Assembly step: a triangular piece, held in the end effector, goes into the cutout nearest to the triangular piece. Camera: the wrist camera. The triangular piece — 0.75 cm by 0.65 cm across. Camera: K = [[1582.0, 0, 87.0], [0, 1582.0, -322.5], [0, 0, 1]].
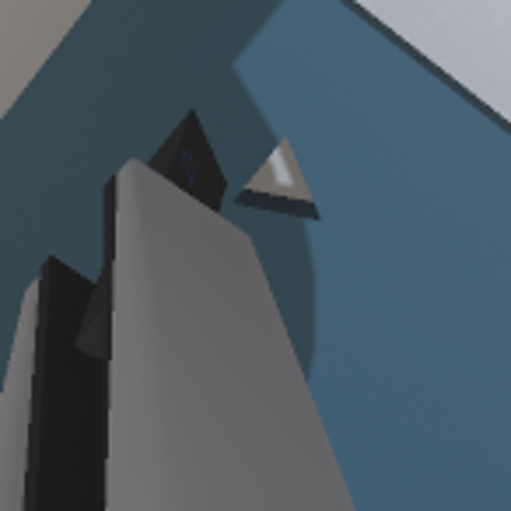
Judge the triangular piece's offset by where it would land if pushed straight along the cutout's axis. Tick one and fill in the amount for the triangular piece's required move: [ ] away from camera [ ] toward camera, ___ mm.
Away from camera, 1.3 mm
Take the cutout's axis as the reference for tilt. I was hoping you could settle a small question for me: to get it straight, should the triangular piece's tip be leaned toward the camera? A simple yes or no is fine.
No
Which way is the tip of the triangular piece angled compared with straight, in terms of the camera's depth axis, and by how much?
Toward the camera, 6°
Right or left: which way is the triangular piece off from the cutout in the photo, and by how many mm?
Left, 8.5 mm
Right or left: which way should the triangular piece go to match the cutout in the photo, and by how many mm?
Right, 8.5 mm
